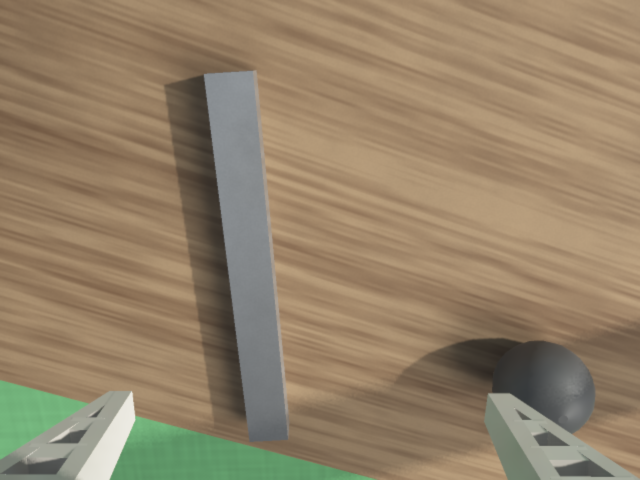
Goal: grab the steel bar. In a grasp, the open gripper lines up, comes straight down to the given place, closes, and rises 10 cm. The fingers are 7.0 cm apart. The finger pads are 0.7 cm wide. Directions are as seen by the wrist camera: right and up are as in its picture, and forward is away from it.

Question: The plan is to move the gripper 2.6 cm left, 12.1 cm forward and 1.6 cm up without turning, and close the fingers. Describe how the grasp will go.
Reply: It's held firmly, and lifts cleanly.

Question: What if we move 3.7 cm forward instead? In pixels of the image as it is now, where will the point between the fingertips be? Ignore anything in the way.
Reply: [313, 364]

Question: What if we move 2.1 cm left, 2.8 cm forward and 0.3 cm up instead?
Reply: [226, 361]
